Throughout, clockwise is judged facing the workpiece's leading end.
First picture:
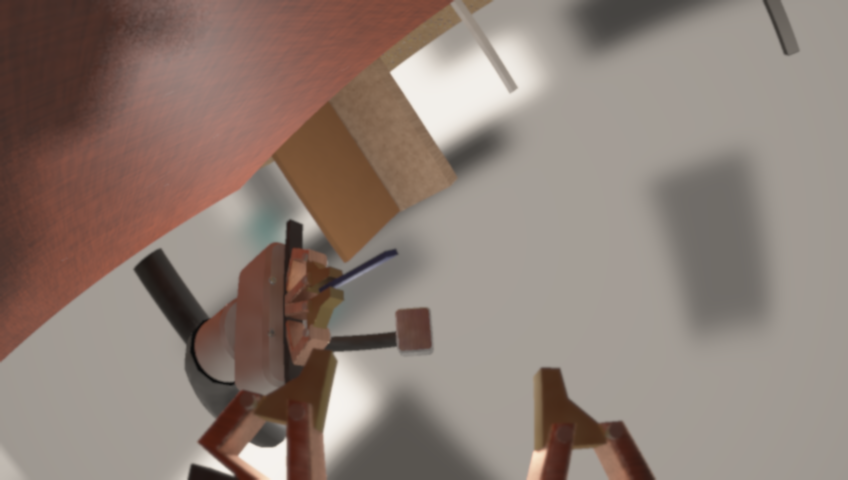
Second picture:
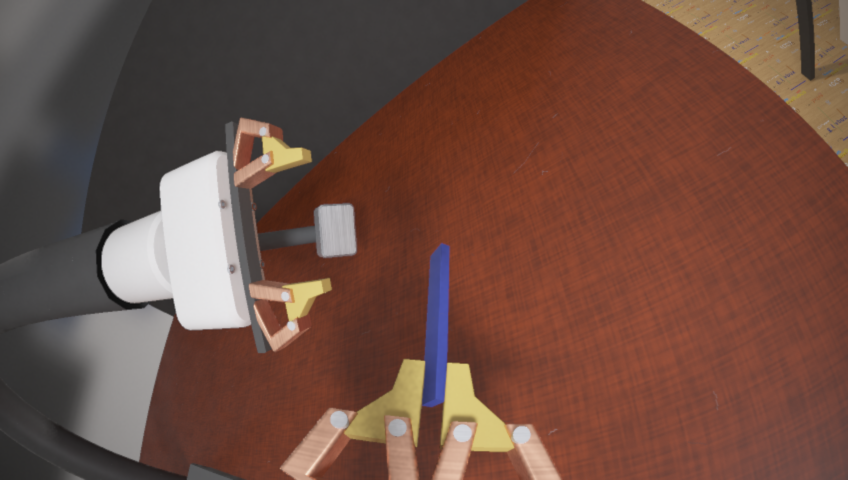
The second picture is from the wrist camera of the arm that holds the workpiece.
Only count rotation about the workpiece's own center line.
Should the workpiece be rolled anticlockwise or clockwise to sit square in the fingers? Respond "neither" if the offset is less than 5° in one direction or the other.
clockwise

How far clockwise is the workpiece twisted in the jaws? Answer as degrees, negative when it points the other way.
-26

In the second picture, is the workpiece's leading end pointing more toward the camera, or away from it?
away

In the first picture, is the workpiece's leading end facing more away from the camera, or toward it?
toward
